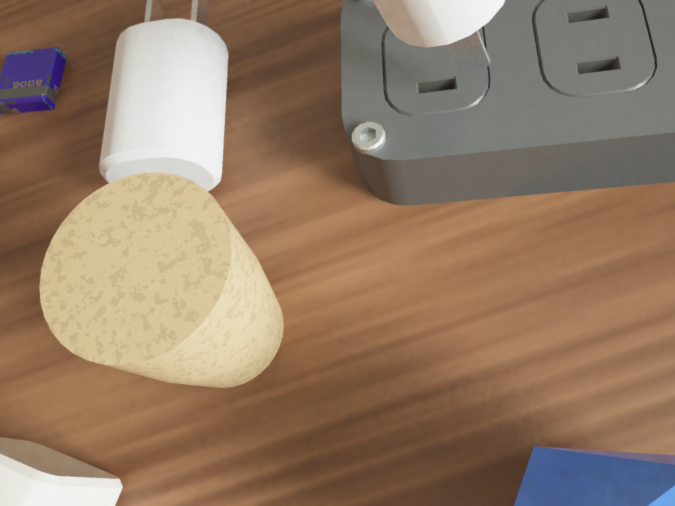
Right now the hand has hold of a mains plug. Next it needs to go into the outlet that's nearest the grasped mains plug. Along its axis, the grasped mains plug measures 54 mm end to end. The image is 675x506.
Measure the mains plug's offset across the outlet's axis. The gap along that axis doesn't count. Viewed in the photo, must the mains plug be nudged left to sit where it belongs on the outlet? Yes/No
Yes
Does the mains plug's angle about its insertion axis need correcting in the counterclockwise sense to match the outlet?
Yes.
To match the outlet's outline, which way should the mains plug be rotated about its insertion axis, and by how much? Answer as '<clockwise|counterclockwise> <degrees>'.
counterclockwise 2
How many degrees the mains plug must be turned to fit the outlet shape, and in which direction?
2° counterclockwise
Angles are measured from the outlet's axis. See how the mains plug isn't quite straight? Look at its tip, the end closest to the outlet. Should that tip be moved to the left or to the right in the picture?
Left
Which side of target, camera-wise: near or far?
Near.
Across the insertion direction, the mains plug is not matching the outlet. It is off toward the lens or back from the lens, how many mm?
Toward the lens, 2.6 mm.
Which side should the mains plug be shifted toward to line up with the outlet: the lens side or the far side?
the far side
